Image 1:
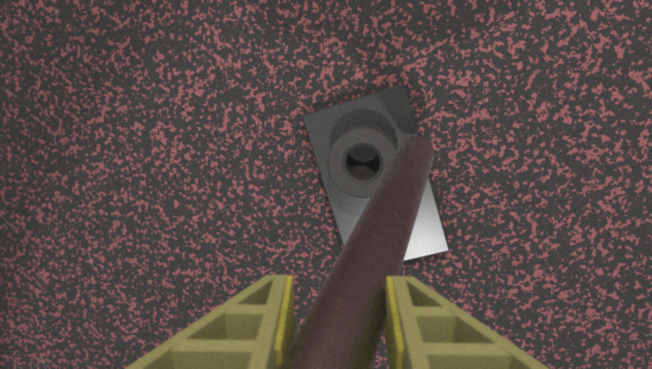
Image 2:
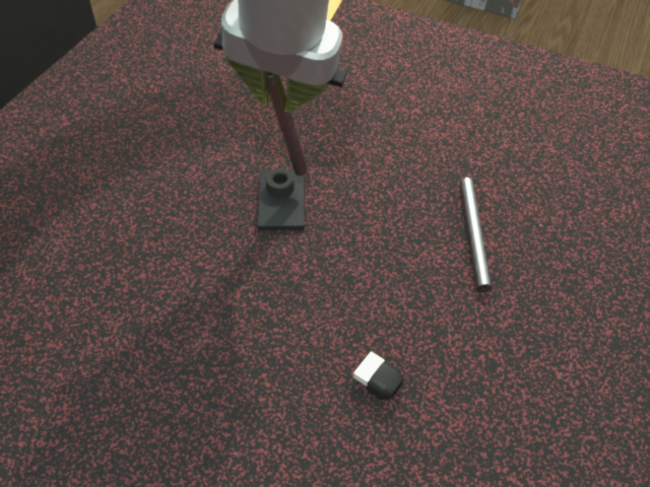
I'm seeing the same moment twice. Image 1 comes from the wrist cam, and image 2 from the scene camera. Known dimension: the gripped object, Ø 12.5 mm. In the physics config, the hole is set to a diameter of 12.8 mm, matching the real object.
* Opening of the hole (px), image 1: (362, 163)
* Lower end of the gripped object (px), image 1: (415, 154)
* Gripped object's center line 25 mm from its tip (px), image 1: (403, 181)
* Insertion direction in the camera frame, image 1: [0.16, -0.24, 0.96]
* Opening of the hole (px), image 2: (279, 177)
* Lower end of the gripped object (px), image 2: (301, 170)
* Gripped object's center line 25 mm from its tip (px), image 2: (295, 152)
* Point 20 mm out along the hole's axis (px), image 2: (279, 161)
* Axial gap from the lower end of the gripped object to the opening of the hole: 9 mm
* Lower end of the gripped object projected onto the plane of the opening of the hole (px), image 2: (301, 177)
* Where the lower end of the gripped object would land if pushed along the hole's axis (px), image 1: (414, 149)
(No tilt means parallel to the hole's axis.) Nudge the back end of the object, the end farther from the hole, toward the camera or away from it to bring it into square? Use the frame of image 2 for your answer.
Away from it
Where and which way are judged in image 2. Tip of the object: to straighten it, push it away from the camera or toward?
Toward
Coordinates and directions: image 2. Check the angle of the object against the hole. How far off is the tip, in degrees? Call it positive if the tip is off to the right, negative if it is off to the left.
+11°
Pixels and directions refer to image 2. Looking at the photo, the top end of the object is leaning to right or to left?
left
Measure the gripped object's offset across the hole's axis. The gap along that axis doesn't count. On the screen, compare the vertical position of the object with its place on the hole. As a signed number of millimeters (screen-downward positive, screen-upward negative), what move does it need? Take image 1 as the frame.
+6 mm
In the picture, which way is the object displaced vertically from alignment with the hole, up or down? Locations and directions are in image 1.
Up
